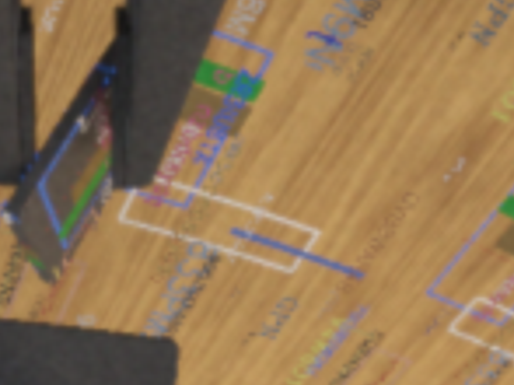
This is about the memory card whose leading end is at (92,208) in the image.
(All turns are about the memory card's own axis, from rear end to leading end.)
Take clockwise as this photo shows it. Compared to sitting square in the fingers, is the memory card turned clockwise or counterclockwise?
clockwise
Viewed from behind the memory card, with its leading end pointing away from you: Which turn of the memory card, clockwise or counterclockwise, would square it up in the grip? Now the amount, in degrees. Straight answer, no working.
29° counterclockwise
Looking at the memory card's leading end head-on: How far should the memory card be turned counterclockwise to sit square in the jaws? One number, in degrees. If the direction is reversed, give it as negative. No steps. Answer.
-29
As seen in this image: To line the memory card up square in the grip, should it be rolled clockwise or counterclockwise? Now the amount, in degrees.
29° counterclockwise
